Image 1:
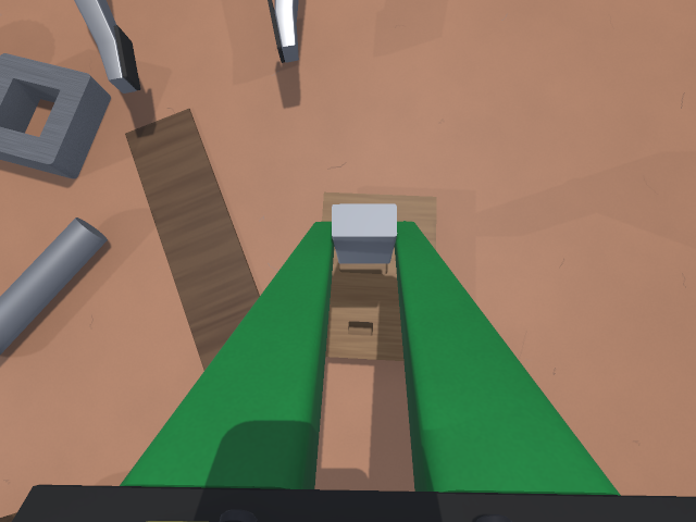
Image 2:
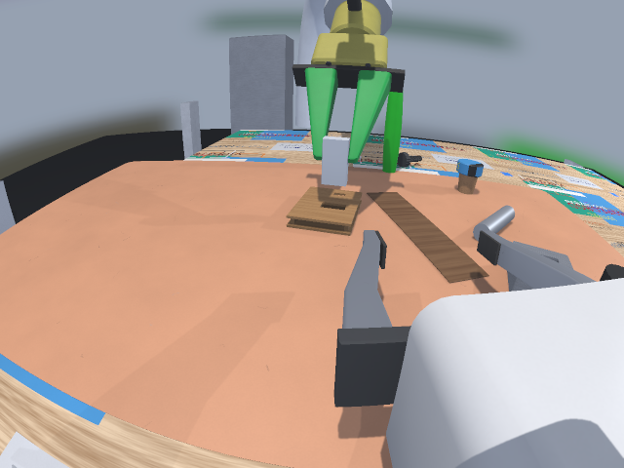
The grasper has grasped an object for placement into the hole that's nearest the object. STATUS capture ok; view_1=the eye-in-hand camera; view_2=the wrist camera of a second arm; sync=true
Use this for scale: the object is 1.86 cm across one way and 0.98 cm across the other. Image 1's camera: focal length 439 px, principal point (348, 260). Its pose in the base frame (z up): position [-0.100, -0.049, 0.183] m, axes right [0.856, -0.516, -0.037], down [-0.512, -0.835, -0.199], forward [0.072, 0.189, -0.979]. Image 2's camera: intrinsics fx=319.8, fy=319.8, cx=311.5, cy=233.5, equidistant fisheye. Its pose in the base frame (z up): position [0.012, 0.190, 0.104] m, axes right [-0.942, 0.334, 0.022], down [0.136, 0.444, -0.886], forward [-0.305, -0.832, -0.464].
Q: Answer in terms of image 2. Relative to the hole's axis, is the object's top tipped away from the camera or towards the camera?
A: Towards

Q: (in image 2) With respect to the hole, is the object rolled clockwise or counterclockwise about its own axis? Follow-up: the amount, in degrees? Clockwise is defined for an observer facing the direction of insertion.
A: 3 degrees counterclockwise
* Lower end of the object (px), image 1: (364, 250)
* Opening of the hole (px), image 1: (363, 260)
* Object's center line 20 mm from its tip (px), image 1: (364, 234)
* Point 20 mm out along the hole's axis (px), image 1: (363, 249)
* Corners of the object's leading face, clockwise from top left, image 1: (338, 237), (390, 237), (390, 263), (338, 263)
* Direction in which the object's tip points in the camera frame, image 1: [0.04, 0.23, 0.97]
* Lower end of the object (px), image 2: (334, 183)
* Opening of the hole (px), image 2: (333, 205)
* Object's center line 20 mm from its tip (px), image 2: (335, 157)
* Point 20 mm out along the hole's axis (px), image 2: (334, 181)
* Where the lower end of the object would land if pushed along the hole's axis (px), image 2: (333, 205)
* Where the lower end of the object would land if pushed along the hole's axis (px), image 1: (364, 260)

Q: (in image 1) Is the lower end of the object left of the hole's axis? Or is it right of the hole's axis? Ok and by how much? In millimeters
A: 0.2 mm right
